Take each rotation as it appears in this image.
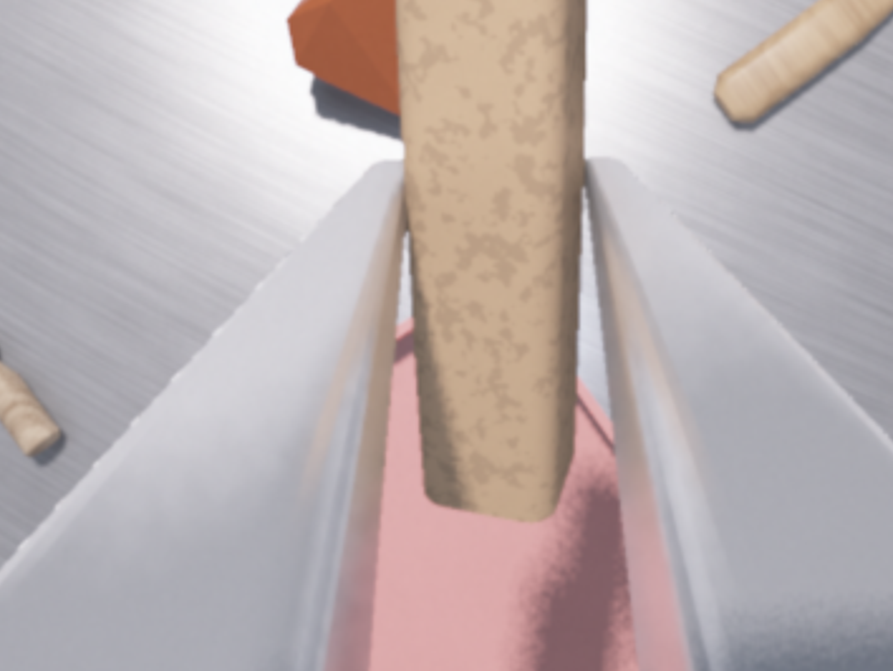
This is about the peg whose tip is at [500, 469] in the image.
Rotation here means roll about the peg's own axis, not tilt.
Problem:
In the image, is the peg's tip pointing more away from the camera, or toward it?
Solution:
Away

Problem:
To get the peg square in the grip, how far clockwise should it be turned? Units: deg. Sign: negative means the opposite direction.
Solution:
-16

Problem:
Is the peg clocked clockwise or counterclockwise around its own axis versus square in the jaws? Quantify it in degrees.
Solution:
Clockwise, 16 degrees
